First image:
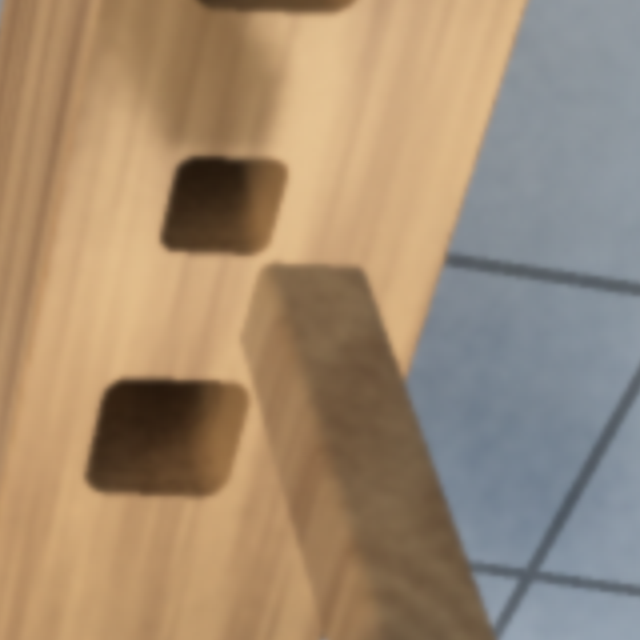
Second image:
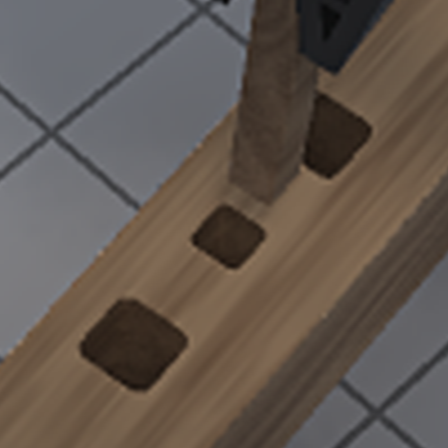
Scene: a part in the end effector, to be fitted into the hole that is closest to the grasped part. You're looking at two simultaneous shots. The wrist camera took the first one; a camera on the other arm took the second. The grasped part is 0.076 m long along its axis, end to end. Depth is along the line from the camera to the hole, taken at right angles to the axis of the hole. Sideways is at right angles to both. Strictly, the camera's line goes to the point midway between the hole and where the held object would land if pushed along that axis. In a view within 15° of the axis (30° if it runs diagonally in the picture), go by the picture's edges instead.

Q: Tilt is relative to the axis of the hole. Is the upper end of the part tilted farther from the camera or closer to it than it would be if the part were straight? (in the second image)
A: closer
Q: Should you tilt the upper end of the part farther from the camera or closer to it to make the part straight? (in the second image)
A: farther
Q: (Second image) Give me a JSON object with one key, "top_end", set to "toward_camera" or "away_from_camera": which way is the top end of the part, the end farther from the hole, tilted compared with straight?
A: {"top_end": "toward_camera"}
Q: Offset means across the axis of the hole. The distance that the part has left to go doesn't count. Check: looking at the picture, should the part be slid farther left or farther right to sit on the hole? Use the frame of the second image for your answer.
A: Farther left
